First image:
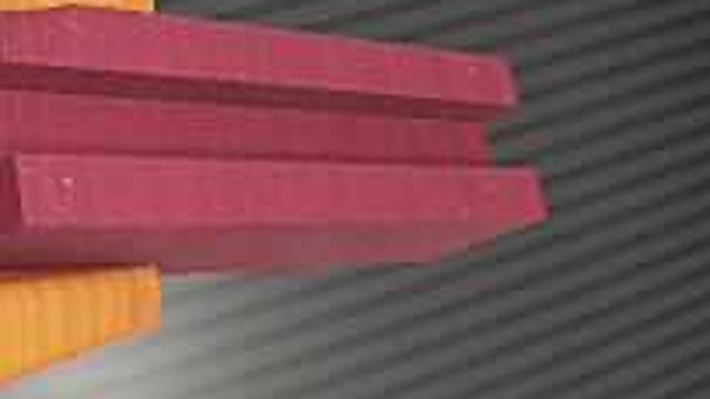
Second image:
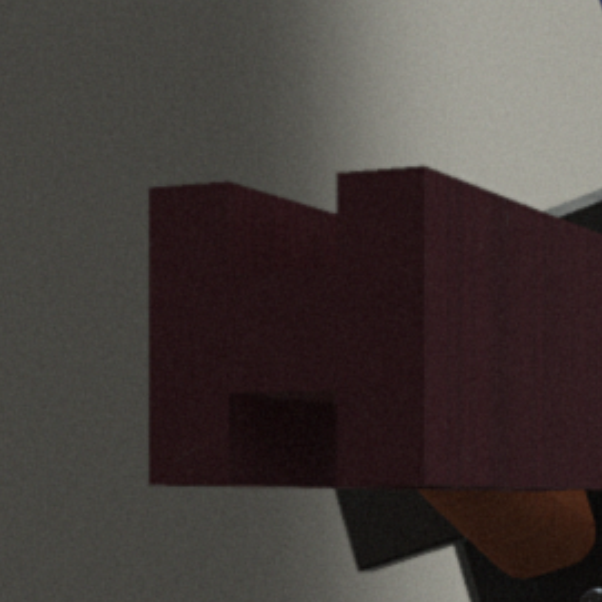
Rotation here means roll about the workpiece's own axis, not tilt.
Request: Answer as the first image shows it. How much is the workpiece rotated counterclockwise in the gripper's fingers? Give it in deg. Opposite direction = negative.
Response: +18

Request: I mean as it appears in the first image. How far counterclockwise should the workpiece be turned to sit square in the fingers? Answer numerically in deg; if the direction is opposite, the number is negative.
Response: -18

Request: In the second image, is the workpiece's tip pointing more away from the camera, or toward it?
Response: Toward

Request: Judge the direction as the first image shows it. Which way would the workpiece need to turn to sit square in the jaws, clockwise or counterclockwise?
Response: Clockwise

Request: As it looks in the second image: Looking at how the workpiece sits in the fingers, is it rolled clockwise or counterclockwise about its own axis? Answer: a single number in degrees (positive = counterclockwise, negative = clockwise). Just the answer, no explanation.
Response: -18
